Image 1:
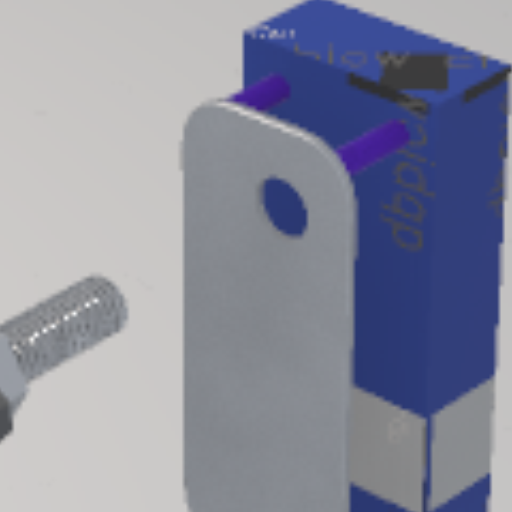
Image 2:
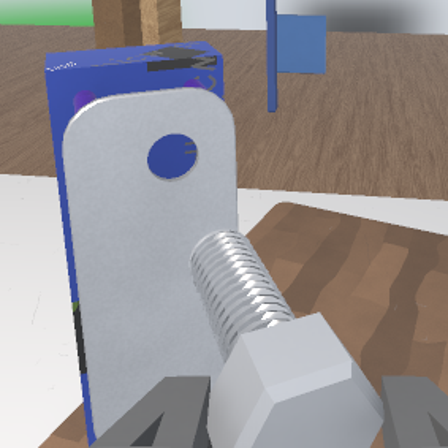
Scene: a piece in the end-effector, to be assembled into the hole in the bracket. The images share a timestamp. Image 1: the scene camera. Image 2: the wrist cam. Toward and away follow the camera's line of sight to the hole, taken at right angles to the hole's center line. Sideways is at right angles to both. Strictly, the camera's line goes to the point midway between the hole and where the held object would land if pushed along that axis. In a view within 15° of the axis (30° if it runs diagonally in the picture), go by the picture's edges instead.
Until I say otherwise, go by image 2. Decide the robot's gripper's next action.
It's lined up and straight, so slide it straight in.
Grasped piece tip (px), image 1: (106, 302)
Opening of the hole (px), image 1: (281, 209)
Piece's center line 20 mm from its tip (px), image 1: (15, 352)
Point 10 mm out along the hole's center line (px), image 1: (239, 232)
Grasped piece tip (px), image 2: (220, 257)
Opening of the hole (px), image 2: (173, 157)
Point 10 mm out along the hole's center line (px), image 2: (182, 176)
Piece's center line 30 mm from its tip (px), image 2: (295, 410)
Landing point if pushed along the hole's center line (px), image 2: (171, 157)
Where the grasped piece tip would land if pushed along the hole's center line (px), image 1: (279, 207)
